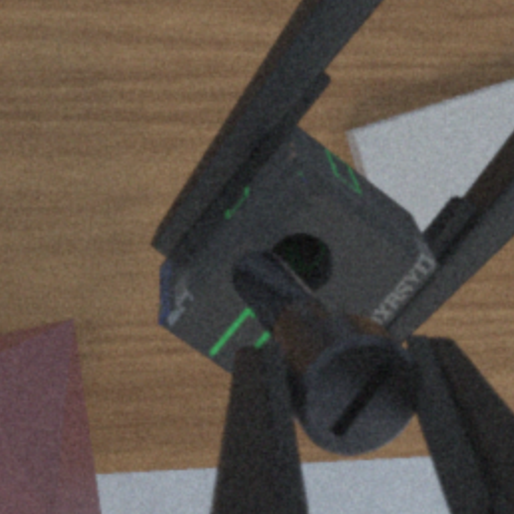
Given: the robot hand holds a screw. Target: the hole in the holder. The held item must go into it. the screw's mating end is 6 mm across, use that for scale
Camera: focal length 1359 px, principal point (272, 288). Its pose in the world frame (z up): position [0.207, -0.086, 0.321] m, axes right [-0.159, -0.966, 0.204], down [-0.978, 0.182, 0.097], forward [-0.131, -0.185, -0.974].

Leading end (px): (256, 273)
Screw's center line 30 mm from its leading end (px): (352, 387)
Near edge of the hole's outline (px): (293, 233)
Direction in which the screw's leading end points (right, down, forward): [-0.29, -0.34, 0.89]
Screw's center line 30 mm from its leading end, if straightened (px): (276, 395)
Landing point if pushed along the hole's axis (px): (254, 258)

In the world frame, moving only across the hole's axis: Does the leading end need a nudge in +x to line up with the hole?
No

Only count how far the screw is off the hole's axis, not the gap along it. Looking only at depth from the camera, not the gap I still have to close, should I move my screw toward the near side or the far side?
Toward the far side.

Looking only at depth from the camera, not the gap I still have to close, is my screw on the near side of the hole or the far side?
It's on the near side.

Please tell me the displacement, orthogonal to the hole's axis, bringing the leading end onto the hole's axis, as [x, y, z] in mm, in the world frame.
[-1.5, -4.8, 0.5]

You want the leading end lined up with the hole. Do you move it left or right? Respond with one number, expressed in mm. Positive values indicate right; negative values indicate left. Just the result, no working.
4.8

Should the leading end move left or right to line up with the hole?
Right

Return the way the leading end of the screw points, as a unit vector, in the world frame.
[0.26, 0.05, -0.96]

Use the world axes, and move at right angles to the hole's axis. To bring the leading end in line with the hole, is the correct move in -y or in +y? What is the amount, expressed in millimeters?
-y, 4.8 mm

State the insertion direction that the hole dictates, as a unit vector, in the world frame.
[0.24, -0.17, -0.95]
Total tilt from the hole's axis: 13°
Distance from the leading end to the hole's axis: 5.1 mm
